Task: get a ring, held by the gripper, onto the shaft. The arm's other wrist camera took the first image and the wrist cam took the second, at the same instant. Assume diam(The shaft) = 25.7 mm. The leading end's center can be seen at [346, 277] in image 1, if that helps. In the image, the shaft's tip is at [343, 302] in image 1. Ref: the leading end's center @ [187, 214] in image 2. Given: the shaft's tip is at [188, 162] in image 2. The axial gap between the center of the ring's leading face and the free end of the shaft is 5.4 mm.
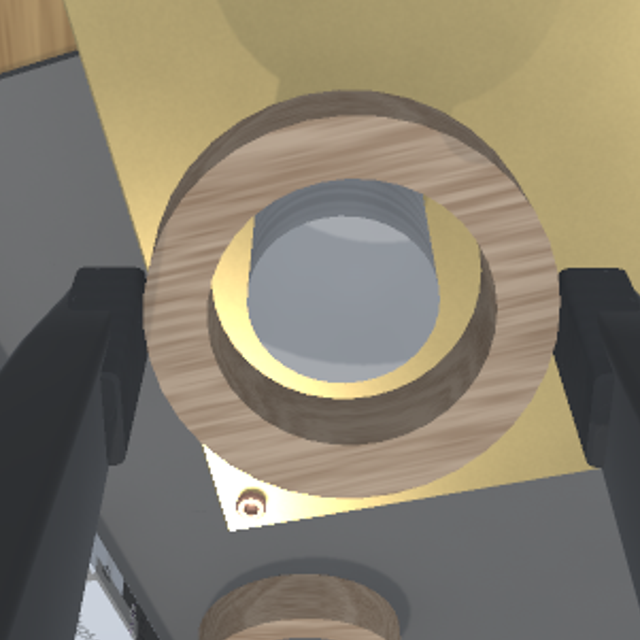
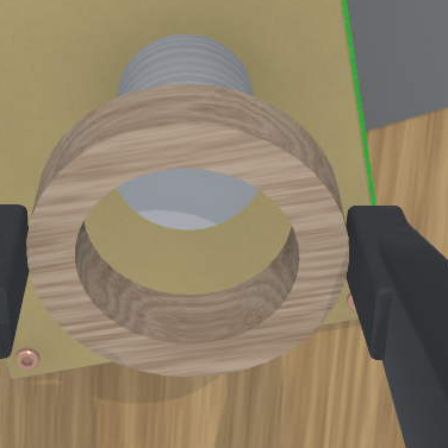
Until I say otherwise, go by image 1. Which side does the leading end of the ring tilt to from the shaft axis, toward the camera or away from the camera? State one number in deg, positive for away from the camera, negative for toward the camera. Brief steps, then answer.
If it were straight, the ring would be seen about 29° from end-on
It's seen about 23° from end-on
Its back end leans 29 - 23 = 6° toward the camera, so its leading end points away from the camera
Answer: 6
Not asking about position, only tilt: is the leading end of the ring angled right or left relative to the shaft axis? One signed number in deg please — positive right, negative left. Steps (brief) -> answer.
Leading end at [346, 277]
10 mm back along its center line: [351, 309]
If it were straight, that would be at [348, 318]
The difference has a component of 3.5 px right
At about 8.34 px/mm, that's 3.5 / 8.34 = 0.4 mm
Its back end leans asin(0.4 / 10) = 2° that way, so its leading end points left
Answer: -2
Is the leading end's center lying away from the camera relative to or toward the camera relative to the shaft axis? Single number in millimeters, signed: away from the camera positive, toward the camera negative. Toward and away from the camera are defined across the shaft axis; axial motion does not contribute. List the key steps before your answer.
Image 1: leading end at [346, 277], shaft at [343, 302]
Image 2: leading end at [187, 214], shaft at [188, 162]
Let g be the gap along the axis, d the offset away from image 1's camera, and s the offset to the right in image 1
s ≈ 0.5 mm
In image 1 it looks -3.1 mm out along the axis: 0.51 g + 0.86 d = -3.1
In image 2 it looks 8.5 mm out along the axis: 0.45 g - 0.89 d - 0.02 s = 8.5
Solving: g = 5.4 mm, d = -6.8 mm
Answer: -6.8
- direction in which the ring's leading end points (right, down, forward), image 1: [-0.02, -0.31, 0.95]
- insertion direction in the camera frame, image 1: [0.01, -0.42, 0.91]
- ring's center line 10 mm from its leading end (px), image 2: [186, 252]
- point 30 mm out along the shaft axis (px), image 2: [194, 259]
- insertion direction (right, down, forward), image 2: [0.01, -0.42, 0.91]
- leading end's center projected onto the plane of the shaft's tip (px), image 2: [186, 198]
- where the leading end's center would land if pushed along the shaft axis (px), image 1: [345, 257]
